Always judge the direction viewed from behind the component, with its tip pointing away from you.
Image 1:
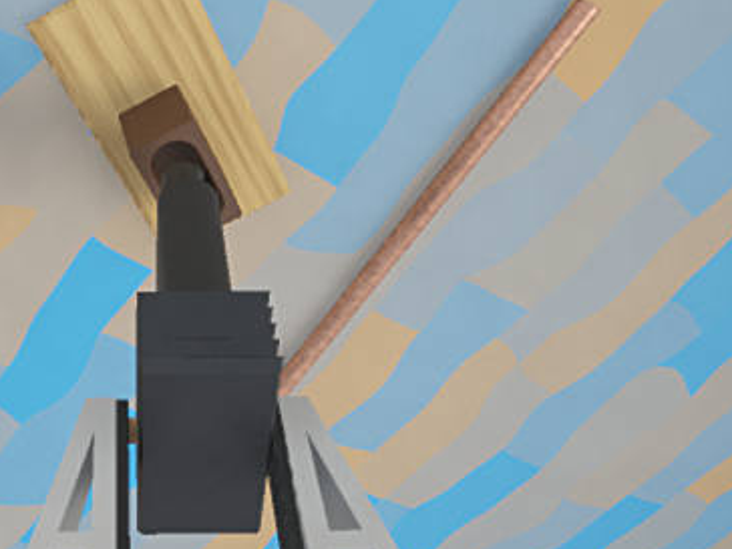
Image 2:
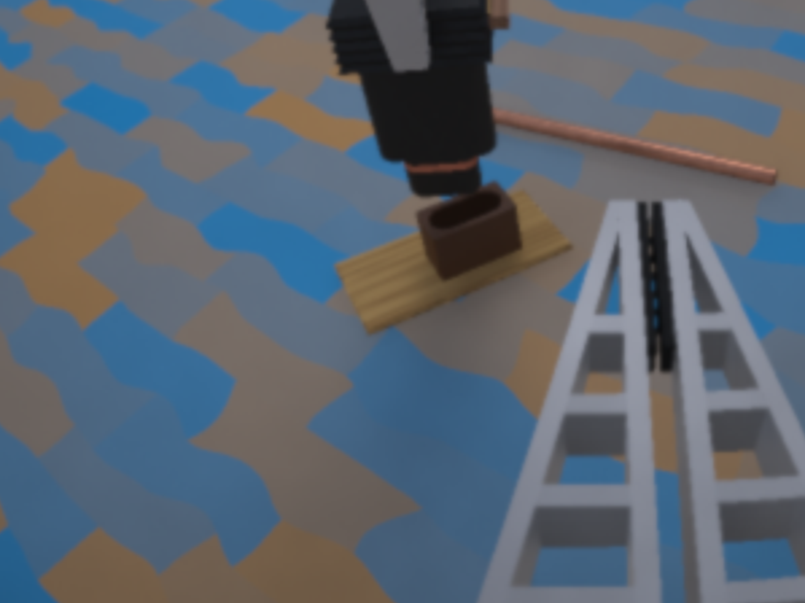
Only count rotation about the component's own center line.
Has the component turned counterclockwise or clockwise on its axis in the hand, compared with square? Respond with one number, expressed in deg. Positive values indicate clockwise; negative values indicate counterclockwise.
0
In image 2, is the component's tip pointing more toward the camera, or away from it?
away
